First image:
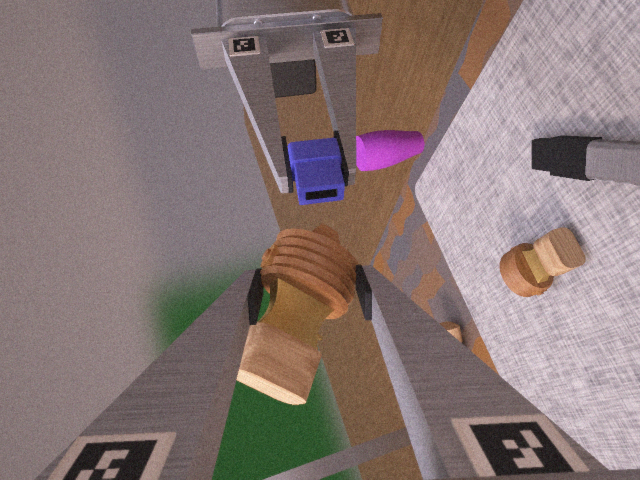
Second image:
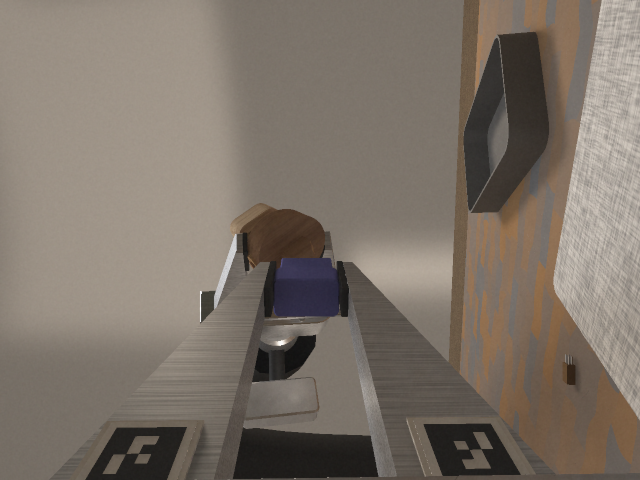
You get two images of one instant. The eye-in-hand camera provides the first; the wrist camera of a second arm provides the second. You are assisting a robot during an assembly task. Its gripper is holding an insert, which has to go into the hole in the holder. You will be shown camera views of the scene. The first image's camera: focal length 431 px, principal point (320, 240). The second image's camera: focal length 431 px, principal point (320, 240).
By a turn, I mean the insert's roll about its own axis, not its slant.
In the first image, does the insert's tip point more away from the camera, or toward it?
Away

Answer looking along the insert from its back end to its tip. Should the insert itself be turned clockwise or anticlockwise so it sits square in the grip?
Anticlockwise

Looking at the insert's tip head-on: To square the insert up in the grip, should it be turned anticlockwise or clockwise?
Clockwise
